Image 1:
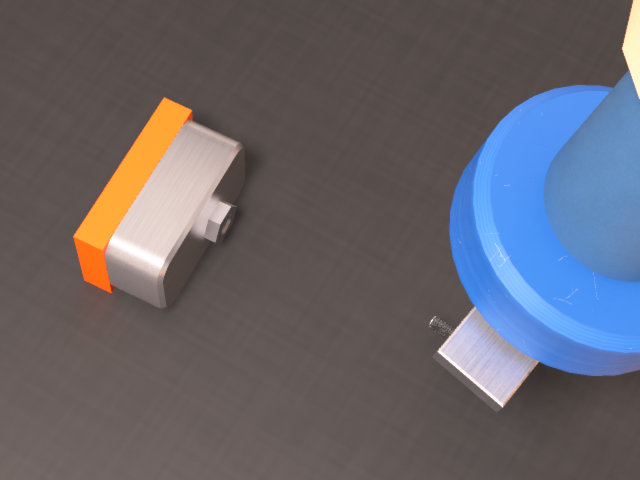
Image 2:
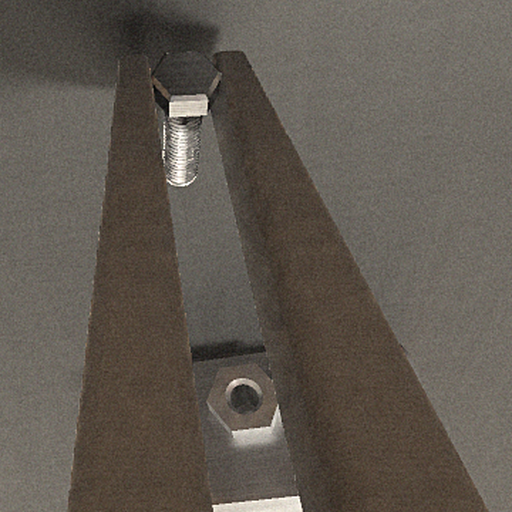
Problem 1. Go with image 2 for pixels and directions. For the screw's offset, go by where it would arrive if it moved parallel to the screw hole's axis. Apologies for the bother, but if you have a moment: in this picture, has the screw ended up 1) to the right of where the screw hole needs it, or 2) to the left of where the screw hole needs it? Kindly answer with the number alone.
2

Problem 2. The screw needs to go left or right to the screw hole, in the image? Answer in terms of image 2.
Right

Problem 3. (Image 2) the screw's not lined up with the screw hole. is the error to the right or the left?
to the left

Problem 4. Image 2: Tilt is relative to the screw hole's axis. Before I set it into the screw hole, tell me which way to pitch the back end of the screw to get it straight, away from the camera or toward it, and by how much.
Away from the camera by 2°

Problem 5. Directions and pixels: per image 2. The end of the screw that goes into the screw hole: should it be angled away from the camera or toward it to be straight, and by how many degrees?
Toward the camera, 2°

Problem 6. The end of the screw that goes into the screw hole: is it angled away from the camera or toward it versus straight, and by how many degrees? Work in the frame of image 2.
Away from the camera, 2°

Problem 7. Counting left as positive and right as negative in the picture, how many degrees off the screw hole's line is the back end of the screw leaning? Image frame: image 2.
-9°

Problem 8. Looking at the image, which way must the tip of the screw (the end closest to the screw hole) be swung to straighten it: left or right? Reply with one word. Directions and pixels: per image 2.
right

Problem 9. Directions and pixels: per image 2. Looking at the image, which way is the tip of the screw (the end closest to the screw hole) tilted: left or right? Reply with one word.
left

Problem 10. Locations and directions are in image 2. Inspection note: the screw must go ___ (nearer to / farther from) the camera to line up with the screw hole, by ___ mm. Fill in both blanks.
Nearer to, 4.9 mm

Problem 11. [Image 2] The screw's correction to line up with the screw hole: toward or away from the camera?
Toward
